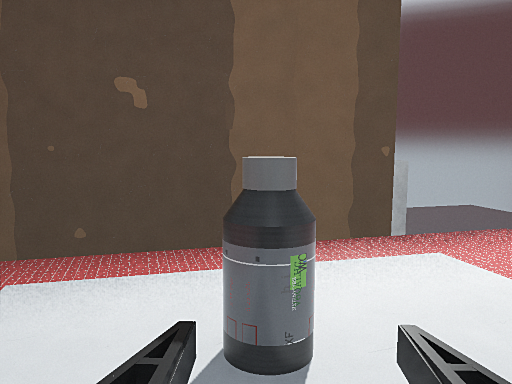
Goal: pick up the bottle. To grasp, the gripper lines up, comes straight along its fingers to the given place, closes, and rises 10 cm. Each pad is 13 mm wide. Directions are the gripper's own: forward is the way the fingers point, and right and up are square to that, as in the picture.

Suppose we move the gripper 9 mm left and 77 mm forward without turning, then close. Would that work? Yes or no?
Yes

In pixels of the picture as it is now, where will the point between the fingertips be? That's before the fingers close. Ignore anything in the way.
(269, 270)
